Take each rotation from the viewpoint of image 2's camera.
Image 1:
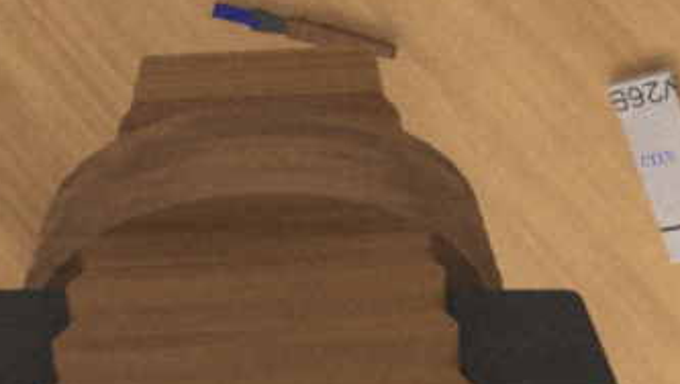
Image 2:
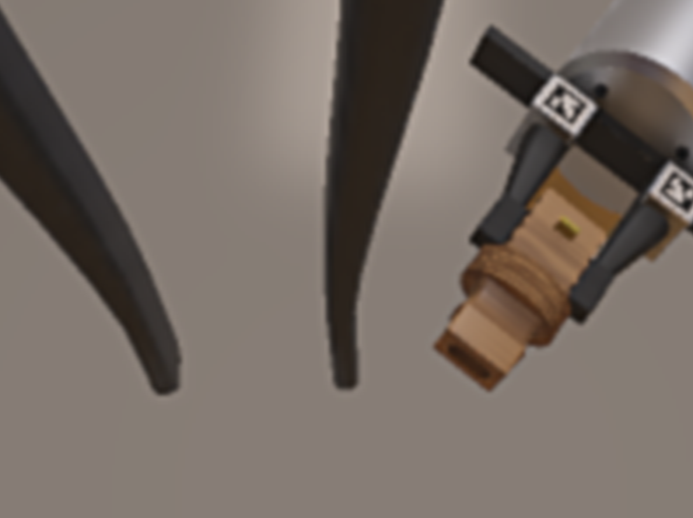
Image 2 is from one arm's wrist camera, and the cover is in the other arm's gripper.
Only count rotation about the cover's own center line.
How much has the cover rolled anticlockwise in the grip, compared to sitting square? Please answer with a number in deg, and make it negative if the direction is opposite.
-3
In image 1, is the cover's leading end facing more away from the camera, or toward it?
Away
